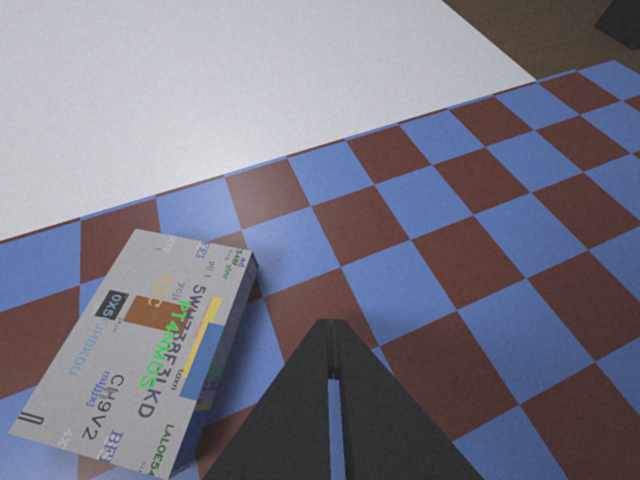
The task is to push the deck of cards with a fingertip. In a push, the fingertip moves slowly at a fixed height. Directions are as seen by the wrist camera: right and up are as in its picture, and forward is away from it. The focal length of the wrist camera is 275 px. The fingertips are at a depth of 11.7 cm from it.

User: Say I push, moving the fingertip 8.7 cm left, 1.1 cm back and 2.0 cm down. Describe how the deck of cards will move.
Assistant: It slides, and turns clockwise by about 40° (seen from above).

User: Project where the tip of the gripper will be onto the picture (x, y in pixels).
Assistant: (106, 384)

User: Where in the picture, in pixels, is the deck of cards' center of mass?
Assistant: (159, 332)

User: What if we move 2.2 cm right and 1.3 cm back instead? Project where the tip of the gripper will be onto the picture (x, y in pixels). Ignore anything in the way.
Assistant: (390, 333)

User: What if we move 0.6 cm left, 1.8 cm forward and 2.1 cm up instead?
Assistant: (317, 269)

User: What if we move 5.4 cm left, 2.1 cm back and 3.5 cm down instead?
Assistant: (179, 441)
